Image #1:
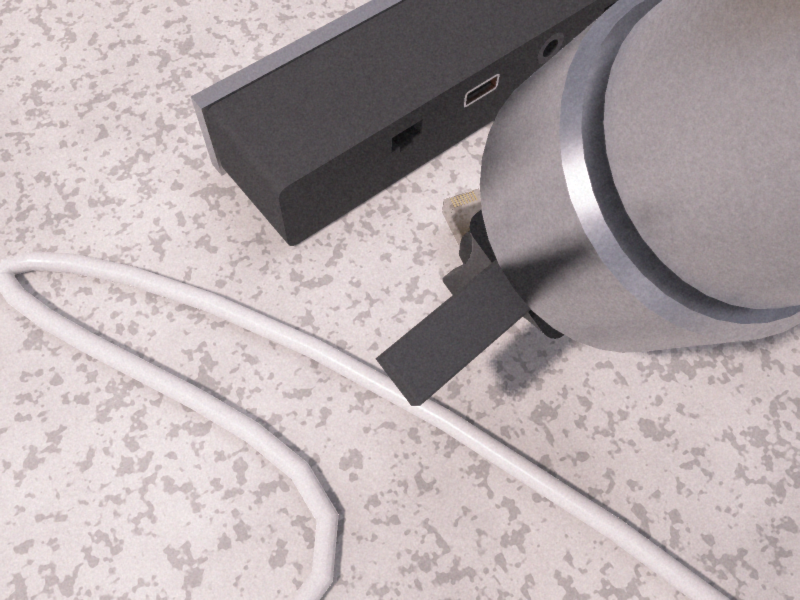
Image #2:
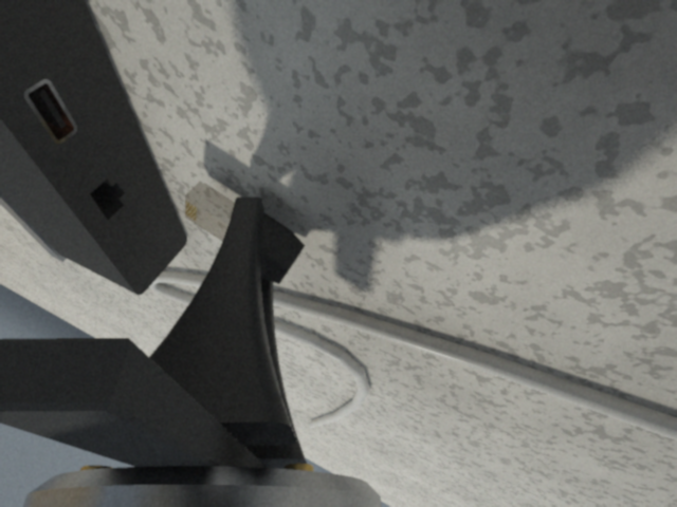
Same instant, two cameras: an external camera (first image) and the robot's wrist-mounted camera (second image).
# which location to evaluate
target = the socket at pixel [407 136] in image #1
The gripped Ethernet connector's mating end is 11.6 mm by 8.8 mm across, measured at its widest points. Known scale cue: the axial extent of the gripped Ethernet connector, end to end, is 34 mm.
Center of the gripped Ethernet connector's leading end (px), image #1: [460, 200]
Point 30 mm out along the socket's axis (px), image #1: [472, 200]
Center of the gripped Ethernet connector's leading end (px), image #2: [191, 199]
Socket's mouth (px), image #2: [107, 199]
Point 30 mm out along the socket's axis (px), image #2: [193, 239]
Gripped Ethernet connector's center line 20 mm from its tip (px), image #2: [250, 237]
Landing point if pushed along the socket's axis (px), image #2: [128, 171]
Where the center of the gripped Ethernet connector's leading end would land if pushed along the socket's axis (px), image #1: [413, 153]
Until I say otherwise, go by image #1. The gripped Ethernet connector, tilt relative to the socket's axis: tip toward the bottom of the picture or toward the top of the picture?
Up
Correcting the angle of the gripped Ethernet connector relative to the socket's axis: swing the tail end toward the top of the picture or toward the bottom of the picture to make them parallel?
Up
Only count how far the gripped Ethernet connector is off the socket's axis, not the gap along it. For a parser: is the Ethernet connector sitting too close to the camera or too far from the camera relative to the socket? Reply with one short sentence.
It is too far from the camera.
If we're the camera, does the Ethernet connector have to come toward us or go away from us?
toward us
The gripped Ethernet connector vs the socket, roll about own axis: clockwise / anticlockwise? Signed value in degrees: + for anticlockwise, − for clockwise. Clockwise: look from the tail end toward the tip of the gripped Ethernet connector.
0
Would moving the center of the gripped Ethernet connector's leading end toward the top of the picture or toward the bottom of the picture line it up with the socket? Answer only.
Up
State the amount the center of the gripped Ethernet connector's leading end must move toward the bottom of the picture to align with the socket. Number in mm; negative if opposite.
-2
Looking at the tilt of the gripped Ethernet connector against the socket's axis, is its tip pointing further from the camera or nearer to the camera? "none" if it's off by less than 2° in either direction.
Further
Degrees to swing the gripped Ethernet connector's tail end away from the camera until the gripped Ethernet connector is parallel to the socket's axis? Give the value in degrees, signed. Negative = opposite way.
9
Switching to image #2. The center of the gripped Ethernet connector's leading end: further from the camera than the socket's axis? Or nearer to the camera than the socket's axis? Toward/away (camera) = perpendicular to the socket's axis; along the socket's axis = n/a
Further
